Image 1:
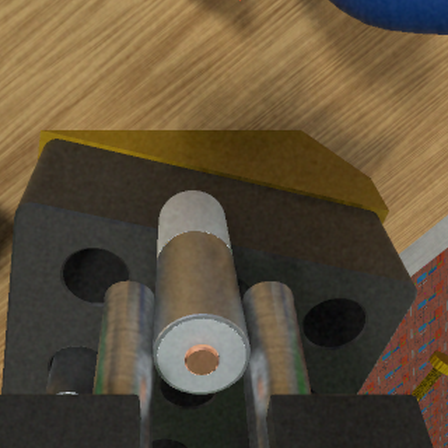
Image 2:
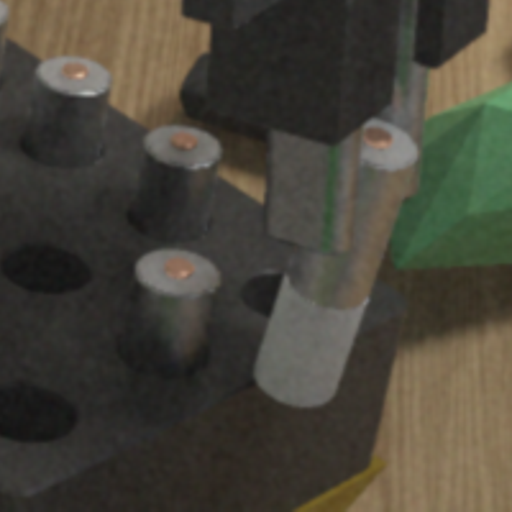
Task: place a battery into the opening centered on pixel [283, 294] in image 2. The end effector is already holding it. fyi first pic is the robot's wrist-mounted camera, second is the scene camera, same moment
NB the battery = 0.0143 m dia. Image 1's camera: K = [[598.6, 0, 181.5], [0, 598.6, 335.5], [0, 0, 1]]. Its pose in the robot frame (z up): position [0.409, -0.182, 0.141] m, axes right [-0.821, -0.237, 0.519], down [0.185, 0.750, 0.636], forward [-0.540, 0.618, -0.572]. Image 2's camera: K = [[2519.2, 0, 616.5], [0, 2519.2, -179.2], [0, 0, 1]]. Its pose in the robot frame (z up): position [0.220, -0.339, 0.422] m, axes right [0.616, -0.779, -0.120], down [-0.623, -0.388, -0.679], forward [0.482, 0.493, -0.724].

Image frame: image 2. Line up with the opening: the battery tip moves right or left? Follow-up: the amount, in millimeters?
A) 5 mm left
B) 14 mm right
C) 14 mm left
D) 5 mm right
A
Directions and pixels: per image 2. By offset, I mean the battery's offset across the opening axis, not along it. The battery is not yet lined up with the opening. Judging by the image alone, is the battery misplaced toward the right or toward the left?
Toward the right
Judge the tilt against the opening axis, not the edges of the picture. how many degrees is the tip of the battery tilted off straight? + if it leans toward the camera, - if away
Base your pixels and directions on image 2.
-3°
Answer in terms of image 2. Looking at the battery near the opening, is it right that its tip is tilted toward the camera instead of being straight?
No
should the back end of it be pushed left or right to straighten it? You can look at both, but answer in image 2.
left
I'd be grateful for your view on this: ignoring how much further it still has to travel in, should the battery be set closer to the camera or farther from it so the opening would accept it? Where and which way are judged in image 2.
farther
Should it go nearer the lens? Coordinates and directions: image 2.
No
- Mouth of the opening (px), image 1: [95, 278]
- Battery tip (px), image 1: [192, 222]
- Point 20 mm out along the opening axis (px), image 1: [85, 333]
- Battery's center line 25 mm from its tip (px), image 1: [195, 276]
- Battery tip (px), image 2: [294, 380]
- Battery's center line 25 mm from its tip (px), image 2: [334, 263]
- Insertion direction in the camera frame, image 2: [-0.22, 0.91, 0.36]
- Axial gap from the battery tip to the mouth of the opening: 1 mm
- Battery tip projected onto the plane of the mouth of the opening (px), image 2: [293, 384]
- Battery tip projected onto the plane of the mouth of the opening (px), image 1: [192, 220]
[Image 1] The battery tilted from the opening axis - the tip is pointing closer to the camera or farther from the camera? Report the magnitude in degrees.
6° farther
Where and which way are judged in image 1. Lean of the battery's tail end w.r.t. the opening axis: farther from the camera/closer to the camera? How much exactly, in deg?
6° closer
